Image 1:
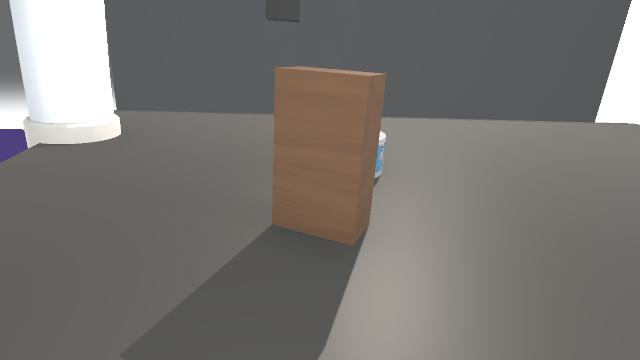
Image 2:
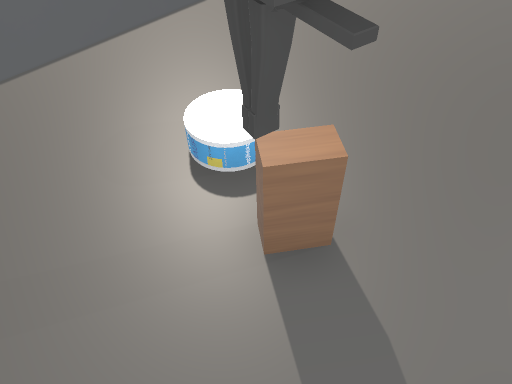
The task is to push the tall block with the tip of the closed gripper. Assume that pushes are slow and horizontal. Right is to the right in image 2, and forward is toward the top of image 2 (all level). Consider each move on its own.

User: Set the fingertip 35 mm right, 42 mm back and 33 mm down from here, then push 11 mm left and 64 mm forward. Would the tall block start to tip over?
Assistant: Yes

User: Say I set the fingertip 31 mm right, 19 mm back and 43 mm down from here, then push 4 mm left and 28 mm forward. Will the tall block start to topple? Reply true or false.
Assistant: true

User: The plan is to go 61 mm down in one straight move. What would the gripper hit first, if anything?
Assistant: The tall block

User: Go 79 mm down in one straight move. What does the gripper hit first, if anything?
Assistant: The tall block
